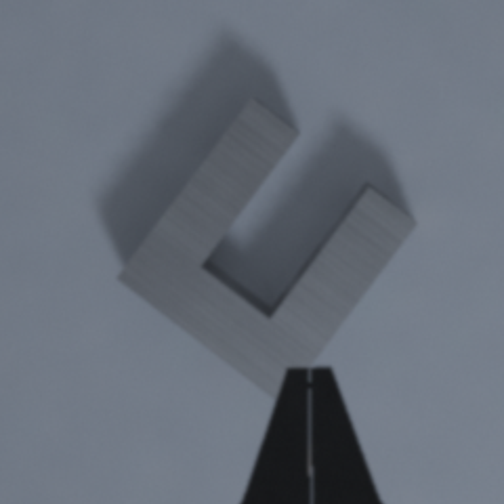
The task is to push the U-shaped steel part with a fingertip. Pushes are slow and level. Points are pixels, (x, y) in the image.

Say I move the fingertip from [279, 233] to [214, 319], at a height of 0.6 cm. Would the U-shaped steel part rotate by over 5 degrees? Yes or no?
No
